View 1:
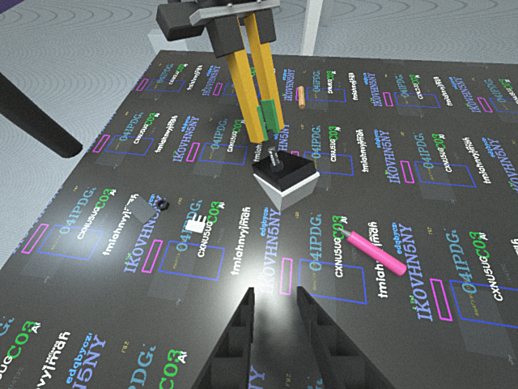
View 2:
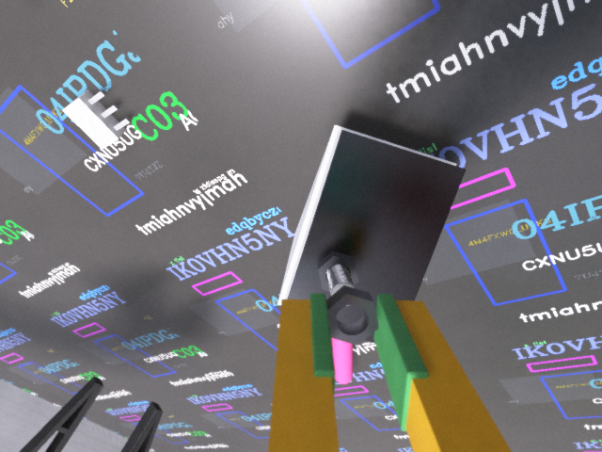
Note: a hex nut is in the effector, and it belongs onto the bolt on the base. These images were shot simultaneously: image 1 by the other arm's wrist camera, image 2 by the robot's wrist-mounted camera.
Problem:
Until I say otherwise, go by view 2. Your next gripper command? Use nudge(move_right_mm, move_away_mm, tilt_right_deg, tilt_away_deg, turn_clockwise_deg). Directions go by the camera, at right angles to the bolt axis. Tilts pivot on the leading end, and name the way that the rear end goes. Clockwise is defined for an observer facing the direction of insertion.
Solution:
nudge(-0.3, -0.1, 0, 0, 0)
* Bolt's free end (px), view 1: [271, 148]
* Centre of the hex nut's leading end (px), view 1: [268, 138]
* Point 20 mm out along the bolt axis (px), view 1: [266, 133]
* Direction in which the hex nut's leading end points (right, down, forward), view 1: [0.32, 0.82, 0.48]
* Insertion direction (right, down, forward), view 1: [0.32, 0.82, 0.48]
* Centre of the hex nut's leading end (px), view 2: [349, 309]
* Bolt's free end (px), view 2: [343, 294]
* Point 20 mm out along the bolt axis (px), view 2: [350, 317]
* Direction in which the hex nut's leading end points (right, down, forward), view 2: [0.01, -0.21, 0.98]
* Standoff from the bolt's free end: 14 mm
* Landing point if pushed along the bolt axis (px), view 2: [344, 294]
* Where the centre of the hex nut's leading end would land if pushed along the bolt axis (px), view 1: [271, 148]
